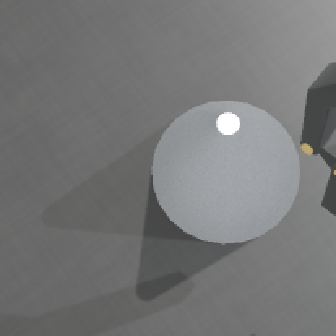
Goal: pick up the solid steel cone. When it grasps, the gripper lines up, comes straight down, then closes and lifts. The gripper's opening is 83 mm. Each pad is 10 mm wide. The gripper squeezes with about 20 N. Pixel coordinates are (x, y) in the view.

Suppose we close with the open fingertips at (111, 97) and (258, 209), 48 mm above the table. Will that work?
No.
